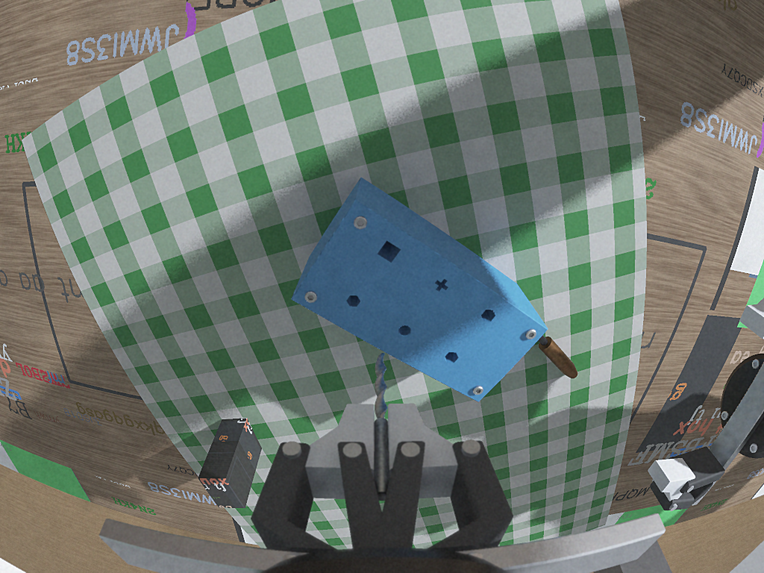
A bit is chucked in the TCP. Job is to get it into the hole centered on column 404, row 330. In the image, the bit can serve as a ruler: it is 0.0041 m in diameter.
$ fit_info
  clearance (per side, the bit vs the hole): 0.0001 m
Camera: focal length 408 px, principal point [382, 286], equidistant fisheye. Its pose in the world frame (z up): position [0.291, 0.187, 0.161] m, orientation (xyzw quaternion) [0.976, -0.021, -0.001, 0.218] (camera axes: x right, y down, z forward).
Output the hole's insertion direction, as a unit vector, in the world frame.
[0.00, 0.00, -1.00]

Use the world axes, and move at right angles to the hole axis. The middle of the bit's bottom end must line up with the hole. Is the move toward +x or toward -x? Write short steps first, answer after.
Move to the right ≈ 9.3 mm, along [1.00, 0.02, 0.00]
Move further from the camera ≈ -4.9 mm, along [0.02, -1.00, 0.00]
x: 9.3 × 1.0 + -4.9 × 0.02 = 9.2 mm
Answer: +x

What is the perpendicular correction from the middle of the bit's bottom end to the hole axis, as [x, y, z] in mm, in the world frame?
[9.2, 5.1, 0.0]

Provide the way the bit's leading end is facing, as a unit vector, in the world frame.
[0.00, 0.00, -1.00]

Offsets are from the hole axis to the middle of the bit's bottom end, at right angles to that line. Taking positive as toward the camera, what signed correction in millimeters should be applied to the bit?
+4.9 mm

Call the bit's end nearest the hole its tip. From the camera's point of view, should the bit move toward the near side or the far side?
Toward the near side.

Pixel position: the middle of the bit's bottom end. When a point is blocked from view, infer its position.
[380, 356]

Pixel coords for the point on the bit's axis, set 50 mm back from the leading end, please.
[381, 464]

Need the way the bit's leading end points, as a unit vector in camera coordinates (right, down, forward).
[-0.01, -0.43, 0.90]

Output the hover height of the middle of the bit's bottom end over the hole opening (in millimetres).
8.8 mm

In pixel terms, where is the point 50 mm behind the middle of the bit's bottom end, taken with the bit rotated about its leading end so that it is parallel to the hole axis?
[381, 463]

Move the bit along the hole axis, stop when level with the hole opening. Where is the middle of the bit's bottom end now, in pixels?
[380, 343]
